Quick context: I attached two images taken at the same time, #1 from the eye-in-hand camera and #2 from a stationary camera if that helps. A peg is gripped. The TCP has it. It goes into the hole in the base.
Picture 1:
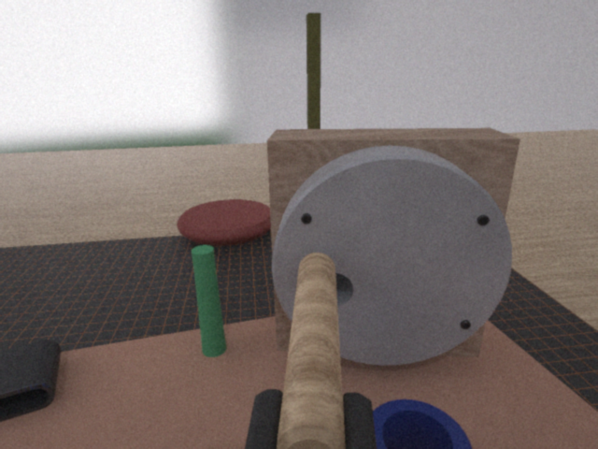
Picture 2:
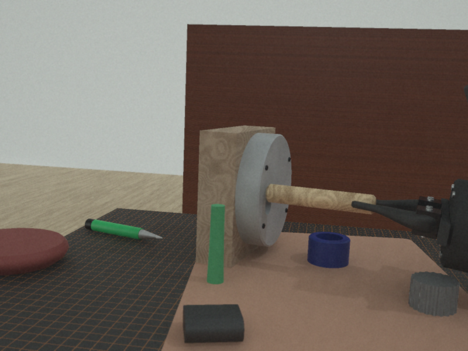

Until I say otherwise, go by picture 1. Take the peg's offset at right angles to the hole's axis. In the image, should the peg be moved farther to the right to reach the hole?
Yes
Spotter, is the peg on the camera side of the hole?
Yes
